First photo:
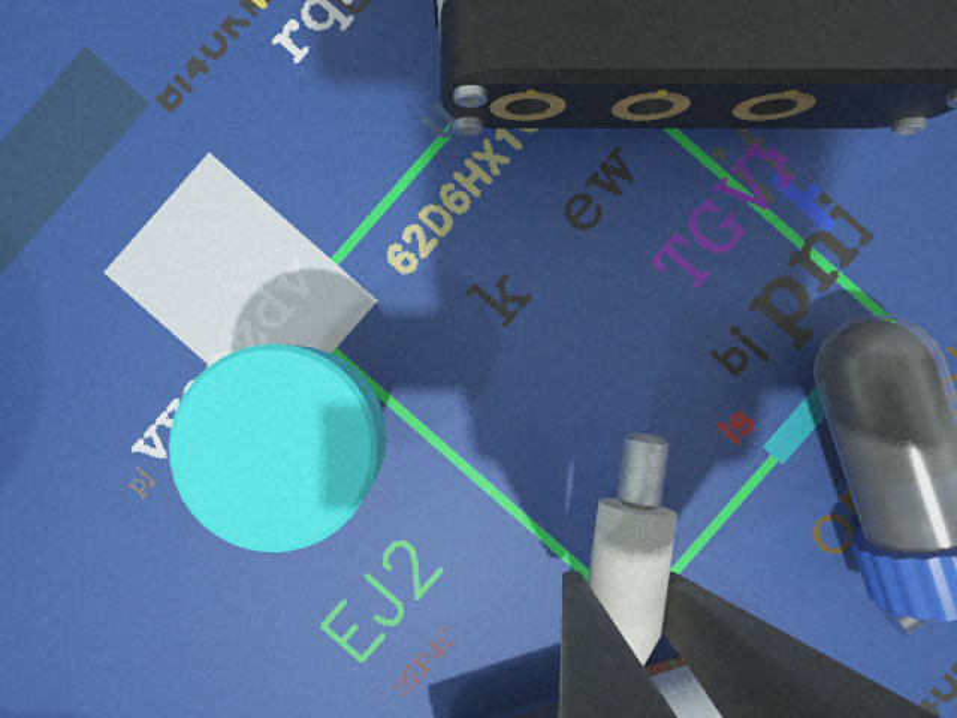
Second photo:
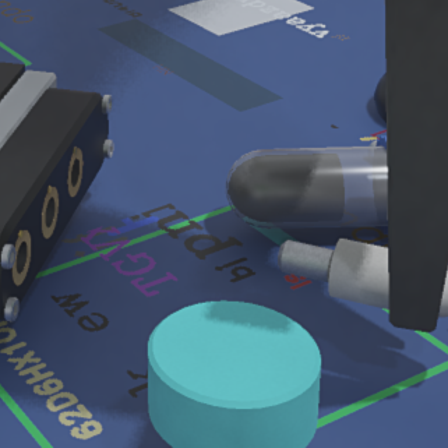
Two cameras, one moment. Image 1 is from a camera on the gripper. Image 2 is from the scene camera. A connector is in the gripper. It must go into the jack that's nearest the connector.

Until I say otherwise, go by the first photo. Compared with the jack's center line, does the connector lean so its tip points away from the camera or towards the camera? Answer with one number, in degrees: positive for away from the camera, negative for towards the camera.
3

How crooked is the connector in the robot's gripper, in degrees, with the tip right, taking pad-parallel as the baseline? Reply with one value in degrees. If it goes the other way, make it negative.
8

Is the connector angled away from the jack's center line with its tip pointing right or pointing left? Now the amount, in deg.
7° right

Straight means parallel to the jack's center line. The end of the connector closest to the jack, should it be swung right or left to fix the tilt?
It should be swung left.

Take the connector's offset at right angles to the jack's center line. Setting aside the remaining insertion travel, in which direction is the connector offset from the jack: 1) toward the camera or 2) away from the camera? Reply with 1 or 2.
2
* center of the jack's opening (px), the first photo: x=650, y=107
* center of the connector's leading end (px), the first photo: x=647, y=434
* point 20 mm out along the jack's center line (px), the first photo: x=650, y=213
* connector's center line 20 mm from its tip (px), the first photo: x=633, y=538
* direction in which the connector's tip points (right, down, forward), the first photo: [0.14, -0.99, 0.01]
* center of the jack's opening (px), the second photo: x=50, y=212
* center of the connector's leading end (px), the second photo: x=280, y=255
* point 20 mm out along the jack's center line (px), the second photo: x=120, y=223
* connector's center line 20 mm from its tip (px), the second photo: x=360, y=272
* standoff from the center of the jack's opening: 62 mm
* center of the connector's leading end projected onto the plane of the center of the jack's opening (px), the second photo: x=50, y=220
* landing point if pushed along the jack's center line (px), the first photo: x=647, y=112

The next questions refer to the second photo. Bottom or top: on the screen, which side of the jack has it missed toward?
bottom

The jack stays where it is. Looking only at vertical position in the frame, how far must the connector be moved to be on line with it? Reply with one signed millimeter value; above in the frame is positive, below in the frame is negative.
+2 mm

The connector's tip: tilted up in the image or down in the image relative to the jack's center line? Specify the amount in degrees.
4° up

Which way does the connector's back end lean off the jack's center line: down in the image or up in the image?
down
